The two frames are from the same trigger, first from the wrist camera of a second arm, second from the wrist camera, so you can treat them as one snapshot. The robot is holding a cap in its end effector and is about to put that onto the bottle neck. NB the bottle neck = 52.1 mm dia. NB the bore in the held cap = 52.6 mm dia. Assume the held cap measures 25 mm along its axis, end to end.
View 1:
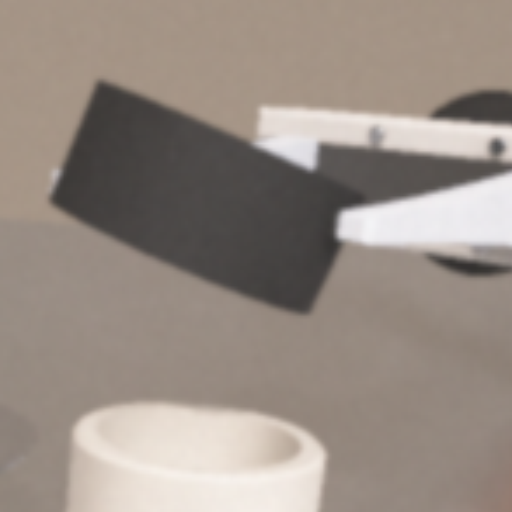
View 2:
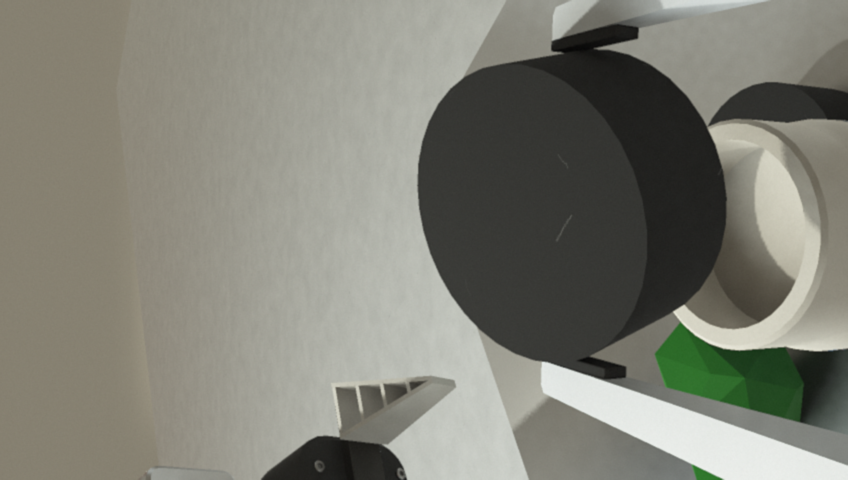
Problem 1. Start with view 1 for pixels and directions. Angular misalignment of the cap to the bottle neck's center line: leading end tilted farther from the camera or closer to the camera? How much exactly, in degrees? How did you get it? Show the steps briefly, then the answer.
If it were straight, the cap would be seen about 82° from end-on
It's seen about 86° from end-on
Its back end leans 86 - 82 = 4° farther from the camera, so its leading end points closer to the camera
So: closer, 4 deg
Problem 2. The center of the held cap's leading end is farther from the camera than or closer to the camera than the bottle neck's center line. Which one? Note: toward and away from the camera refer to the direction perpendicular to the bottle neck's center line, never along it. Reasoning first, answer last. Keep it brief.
View 1: leading end at [179, 256], bottle neck at [198, 435]
View 2: leading end at [600, 190], bottle neck at [726, 234]
Let g be the gap along the axis, d the offset away from view 1's camera, and s the offset to the right in view 1
s ≈ -7.5 mm
In view 1 it looks 35.9 mm out along the axis: 0.96 g + 0.28 d = 35.9
In view 2 it looks 24.6 mm out along the axis: 0.69 g - 0.62 d - 0.37 s = 24.6
Solving: g = 36.0 mm, d = 4.8 mm
So: farther
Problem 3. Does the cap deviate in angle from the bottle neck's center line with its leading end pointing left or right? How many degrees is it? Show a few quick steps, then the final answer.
Leading end at [179, 256]
20 mm back along its center line: [220, 163]
If it were straight, that would be at [188, 155]
The difference has a component of 32.6 px right
At about 5.08 px/mm, that's 32.6 / 5.08 = 6.4 mm
Its back end leans asin(6.4 / 20) = 19° that way, so its leading end points left
So: left, 19 deg
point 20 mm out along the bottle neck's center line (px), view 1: [208, 341]
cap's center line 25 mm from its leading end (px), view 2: [518, 217]
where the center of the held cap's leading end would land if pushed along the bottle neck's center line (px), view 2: [728, 194]
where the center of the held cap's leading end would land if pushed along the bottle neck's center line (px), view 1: [163, 425]
